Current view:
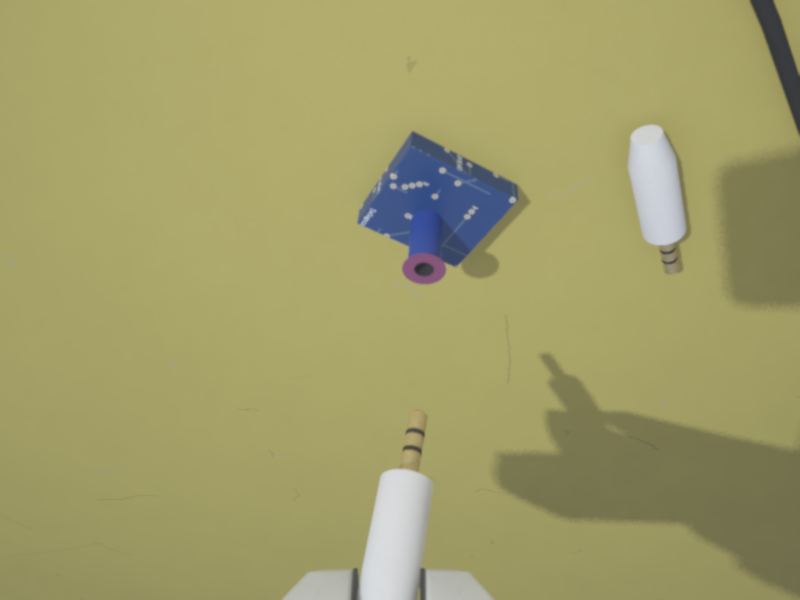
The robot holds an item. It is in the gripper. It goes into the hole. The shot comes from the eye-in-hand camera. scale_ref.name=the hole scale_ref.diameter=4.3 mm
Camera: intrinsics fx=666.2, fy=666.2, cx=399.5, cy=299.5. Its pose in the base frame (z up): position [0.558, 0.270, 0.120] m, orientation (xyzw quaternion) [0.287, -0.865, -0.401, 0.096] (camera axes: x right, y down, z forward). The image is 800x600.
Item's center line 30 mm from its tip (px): (390, 575)

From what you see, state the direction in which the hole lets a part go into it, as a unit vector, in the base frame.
[0.00, 0.00, -1.00]
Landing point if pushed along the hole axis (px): (425, 287)

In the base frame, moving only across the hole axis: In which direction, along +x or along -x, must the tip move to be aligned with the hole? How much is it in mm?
+x, 4 mm
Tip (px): (418, 413)

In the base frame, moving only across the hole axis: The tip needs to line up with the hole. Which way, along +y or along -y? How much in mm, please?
-y, 4 mm
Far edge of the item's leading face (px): (418, 416)

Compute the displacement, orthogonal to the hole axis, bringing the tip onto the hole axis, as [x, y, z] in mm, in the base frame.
[3.6, -4.3, 0.0]

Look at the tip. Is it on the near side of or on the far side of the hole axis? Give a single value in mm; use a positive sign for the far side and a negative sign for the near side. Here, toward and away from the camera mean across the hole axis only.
+6

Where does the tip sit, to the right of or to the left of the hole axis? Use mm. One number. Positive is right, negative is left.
+1
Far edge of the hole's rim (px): (423, 276)

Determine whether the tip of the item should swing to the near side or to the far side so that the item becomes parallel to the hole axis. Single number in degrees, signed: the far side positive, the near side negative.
+1
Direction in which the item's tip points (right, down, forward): [0.17, -0.75, 0.64]
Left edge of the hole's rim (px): (414, 268)
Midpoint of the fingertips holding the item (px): (389, 576)

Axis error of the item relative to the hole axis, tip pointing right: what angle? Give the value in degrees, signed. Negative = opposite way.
+6
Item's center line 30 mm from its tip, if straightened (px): (410, 577)
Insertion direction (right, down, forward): [0.06, -0.75, 0.66]
